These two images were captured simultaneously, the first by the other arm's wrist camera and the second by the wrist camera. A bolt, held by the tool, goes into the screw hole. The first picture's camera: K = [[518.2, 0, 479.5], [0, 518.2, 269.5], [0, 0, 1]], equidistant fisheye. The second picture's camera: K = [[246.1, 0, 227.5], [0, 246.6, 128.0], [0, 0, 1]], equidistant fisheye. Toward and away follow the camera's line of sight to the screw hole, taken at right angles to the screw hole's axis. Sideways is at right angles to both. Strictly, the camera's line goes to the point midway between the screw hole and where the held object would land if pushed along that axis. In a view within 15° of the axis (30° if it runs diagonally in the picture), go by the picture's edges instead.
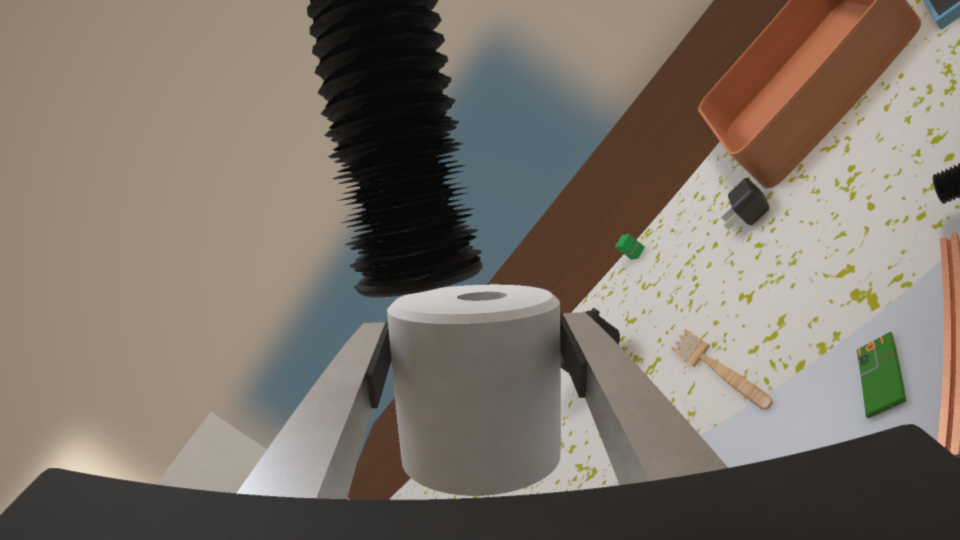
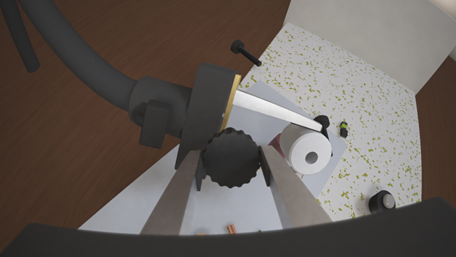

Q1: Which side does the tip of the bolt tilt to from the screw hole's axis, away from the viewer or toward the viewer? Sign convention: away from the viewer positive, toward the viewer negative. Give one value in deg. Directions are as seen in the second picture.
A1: 7

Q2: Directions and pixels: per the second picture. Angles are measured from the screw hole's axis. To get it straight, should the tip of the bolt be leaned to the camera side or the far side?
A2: Lean it 7° to the camera side.

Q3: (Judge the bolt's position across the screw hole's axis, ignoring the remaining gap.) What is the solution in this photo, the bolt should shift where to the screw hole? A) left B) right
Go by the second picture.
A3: B

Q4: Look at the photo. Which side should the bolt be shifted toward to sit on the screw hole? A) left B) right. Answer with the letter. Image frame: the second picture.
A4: B

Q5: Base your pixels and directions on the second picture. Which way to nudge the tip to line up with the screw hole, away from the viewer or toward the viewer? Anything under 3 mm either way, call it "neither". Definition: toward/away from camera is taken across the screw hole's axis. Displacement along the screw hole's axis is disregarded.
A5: away

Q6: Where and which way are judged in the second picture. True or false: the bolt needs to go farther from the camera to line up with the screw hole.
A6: True

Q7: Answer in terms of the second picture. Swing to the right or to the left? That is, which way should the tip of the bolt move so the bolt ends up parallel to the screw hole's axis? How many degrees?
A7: right, 3 degrees
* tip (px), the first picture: (420, 280)
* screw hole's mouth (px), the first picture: (482, 296)
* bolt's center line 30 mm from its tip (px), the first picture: (376, 35)
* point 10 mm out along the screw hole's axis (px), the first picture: (480, 265)
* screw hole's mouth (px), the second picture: (311, 158)
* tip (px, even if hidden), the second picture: (230, 134)
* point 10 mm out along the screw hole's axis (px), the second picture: (314, 161)
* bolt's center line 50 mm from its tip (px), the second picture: (230, 145)
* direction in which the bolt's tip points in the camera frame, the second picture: [0.00, -0.16, 0.99]
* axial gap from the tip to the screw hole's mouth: 21 mm
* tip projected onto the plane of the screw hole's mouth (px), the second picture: (229, 128)
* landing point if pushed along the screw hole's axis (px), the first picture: (432, 439)
